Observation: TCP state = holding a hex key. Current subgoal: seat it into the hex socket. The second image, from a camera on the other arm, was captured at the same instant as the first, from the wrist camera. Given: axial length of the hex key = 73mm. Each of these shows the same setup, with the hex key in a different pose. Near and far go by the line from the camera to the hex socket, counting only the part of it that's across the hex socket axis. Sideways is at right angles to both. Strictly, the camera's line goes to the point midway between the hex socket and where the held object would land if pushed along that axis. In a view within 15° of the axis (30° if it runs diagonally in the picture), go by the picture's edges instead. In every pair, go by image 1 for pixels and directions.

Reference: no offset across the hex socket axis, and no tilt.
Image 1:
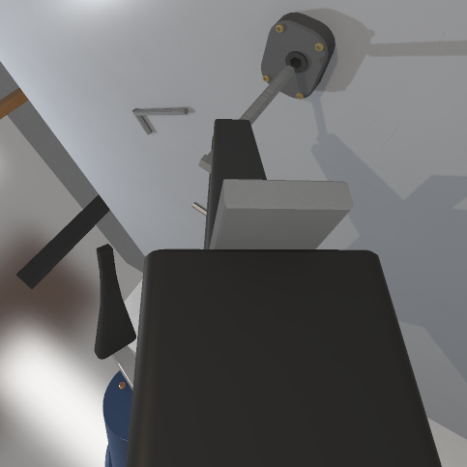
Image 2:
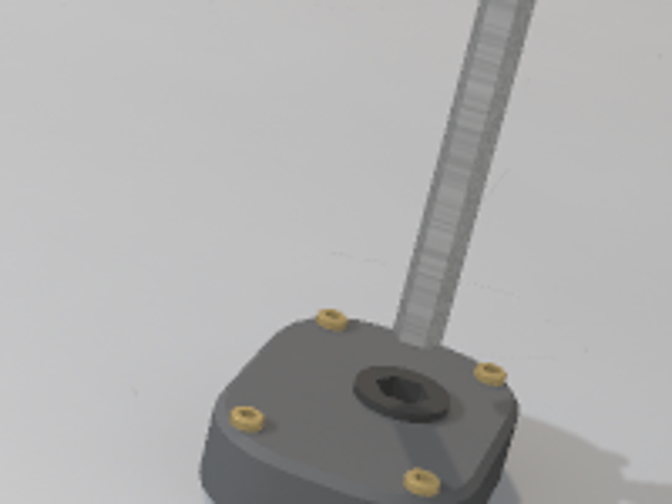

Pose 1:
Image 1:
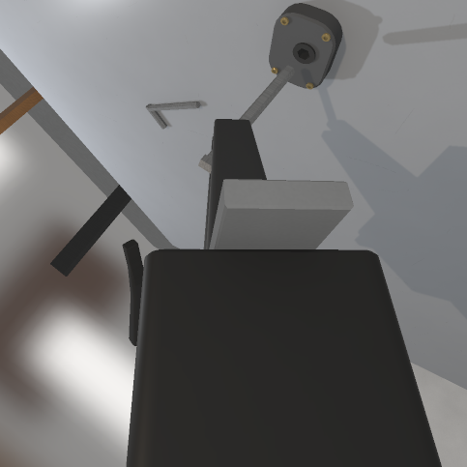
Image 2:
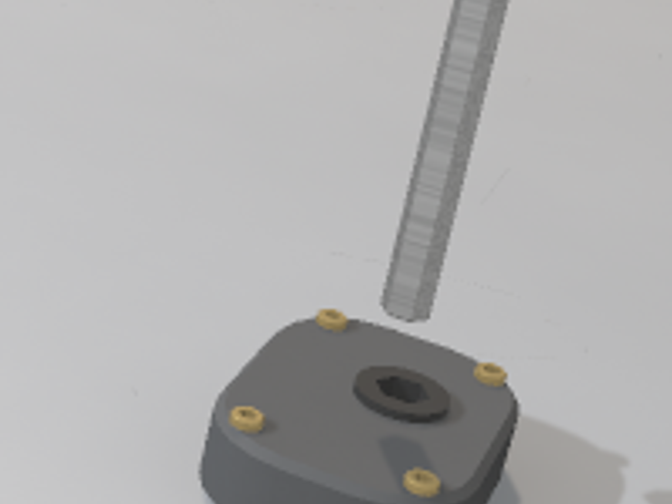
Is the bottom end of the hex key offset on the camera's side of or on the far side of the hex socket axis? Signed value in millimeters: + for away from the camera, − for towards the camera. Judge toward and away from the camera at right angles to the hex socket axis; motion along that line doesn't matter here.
3.2

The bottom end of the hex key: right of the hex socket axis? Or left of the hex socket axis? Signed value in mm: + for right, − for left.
-0.9

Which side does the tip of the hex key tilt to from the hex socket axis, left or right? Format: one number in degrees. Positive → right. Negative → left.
3.2

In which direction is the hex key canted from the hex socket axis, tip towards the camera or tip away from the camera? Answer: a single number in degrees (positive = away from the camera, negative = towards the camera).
4.4

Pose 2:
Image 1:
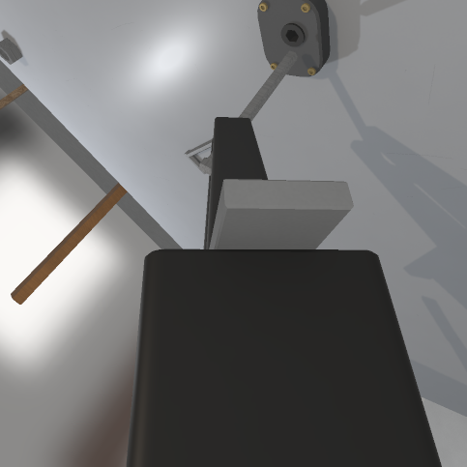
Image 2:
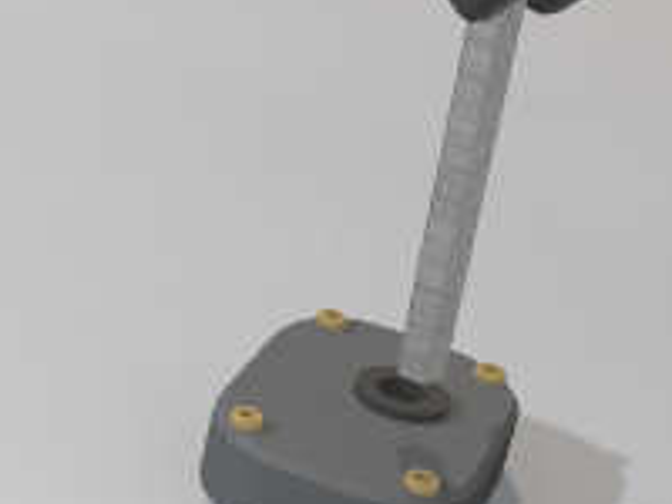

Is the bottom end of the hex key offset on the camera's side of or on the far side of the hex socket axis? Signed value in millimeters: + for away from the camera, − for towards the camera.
3.1

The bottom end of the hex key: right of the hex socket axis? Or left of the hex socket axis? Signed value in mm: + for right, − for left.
6.2

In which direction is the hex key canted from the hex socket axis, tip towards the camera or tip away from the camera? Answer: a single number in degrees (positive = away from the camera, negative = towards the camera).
-5.9

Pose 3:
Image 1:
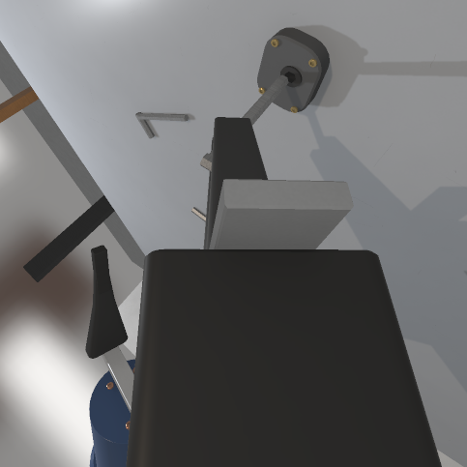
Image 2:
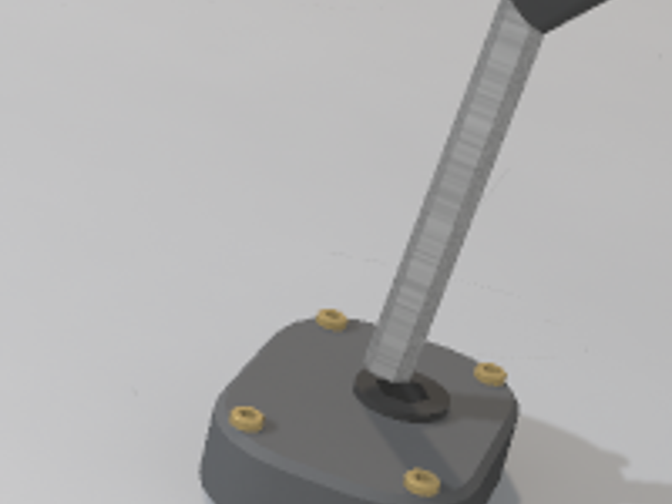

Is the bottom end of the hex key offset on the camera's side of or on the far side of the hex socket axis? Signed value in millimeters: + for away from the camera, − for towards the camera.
2.4

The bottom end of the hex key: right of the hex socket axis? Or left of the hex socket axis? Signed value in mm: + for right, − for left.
-1.5

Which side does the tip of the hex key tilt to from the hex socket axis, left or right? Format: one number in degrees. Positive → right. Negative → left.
-2.2

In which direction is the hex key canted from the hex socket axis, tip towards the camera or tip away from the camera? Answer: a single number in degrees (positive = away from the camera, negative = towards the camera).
7.8

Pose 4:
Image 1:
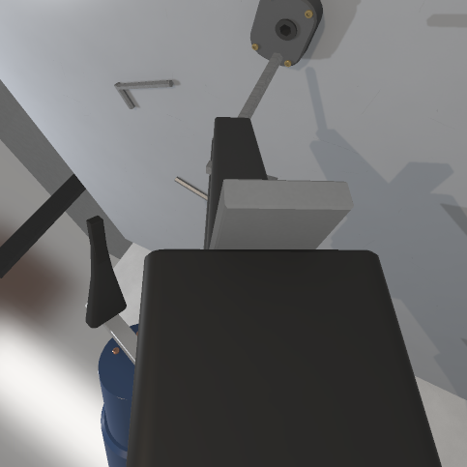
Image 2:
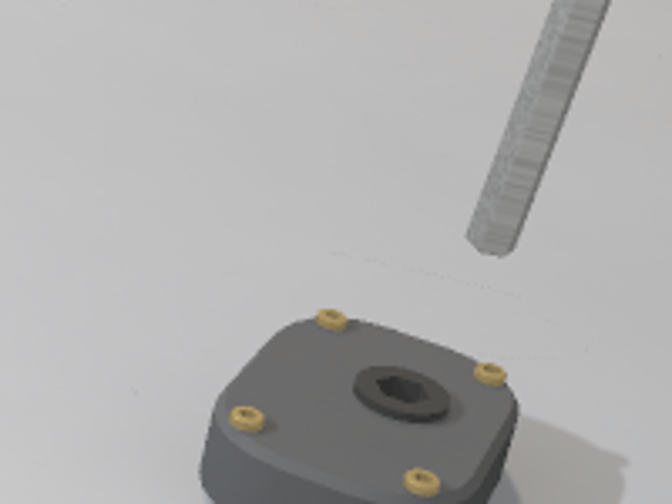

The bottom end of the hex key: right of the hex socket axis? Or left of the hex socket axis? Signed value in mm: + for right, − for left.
5.1

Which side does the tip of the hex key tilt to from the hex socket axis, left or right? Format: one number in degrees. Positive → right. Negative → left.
-6.1

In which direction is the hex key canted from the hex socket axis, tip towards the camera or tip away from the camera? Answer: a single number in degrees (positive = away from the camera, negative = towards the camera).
-2.6

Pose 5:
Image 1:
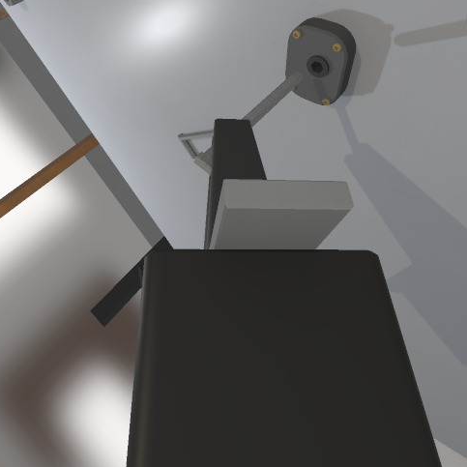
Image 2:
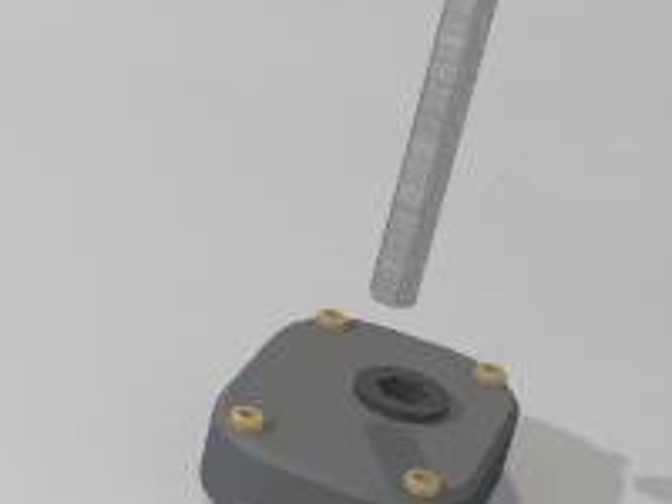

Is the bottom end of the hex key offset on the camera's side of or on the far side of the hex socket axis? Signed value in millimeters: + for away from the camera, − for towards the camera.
2.4

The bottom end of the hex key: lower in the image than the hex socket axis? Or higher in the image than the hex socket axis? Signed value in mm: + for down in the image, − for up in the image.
-3.3

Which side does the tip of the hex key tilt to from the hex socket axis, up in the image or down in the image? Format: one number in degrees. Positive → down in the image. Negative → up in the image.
0.9

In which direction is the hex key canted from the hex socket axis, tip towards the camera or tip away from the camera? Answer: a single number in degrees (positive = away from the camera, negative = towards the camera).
1.5
